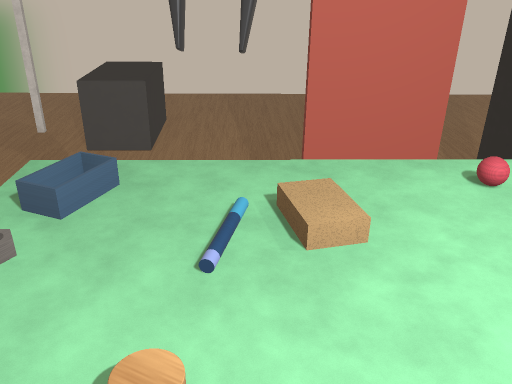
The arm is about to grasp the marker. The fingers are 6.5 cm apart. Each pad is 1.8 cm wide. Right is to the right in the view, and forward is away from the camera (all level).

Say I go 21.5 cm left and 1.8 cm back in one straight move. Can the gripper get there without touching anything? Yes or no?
Yes
